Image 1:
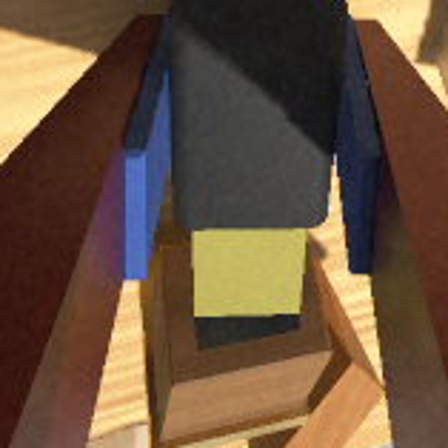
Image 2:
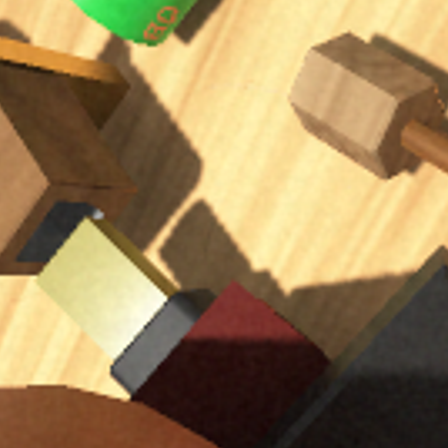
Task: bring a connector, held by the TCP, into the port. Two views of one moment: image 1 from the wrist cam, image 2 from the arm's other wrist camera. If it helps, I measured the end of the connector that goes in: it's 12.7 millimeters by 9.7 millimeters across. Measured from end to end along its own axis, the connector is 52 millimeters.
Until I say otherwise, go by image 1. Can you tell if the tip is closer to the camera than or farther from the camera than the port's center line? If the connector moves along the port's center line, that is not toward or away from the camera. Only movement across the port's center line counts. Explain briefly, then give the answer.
Image 1: tip at (248, 280), port at (244, 298)
Image 2: tip at (76, 248), port at (62, 233)
Let g be the gap along the axis, d the offset away from image 1's camera, and s the offset to the right in image 1
s ≈ -0.2 mm
In image 1 it looks 2.1 mm out along the axis: 0.34 g + 0.94 d = 2.1
In image 2 it looks 2.9 mm out along the axis: 0.84 g + 0.53 d + 0.12 s = 2.9
Solving: g = 2.7 mm, d = 1.3 mm
So: Farther
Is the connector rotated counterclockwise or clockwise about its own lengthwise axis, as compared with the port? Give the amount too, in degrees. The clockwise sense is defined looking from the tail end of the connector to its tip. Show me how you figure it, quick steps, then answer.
Across its tip, its midline runs from (197, 281) to (298, 279)
Matched to the port, that would run from (197, 291) to (297, 269)
So it's rolled about 12° clockwise
So: 12° clockwise
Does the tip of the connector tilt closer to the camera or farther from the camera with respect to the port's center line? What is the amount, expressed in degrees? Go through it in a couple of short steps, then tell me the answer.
If it were straight, the connector would be seen about 21° from end-on
It's seen about 34° from end-on
Its tail end leans 34 - 21 = 13° farther from the camera, so its tip points closer to the camera
So: 13° closer
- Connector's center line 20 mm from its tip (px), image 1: (252, 171)
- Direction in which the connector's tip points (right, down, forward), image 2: [-0.72, -0.70, 0.05]
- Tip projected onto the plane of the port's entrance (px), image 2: (67, 234)
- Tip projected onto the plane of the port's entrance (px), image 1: (245, 288)
